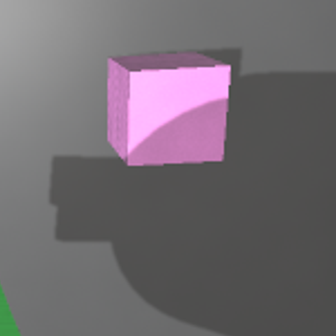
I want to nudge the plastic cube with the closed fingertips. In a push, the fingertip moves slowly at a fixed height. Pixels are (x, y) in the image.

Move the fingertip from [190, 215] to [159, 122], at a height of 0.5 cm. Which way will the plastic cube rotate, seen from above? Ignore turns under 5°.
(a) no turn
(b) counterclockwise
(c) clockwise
a
